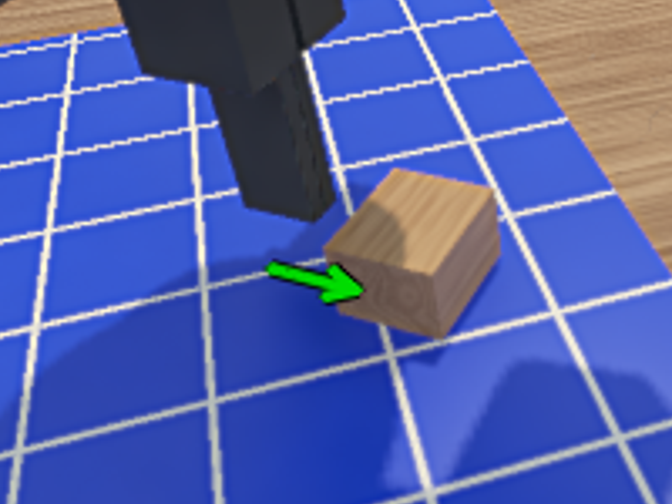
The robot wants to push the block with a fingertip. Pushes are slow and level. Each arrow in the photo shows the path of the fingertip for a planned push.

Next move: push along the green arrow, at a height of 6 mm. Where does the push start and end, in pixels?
From (272, 268) to (355, 290)

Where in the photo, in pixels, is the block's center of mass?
(417, 250)

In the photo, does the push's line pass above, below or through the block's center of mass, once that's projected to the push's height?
Below it

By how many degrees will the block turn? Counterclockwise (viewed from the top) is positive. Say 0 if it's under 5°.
28
